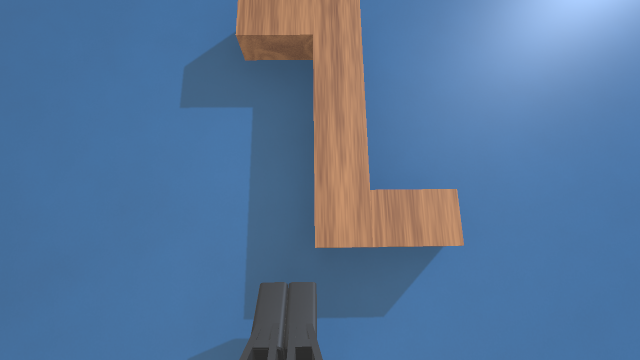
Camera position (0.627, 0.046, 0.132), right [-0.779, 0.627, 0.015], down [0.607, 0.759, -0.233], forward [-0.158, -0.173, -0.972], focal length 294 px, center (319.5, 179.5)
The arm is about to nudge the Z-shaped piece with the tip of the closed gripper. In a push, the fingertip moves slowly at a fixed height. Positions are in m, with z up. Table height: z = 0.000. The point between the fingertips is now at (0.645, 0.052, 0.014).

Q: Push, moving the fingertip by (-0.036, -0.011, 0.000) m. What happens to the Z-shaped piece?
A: It slides, and turns counterclockwise by about 5° (seen from above).
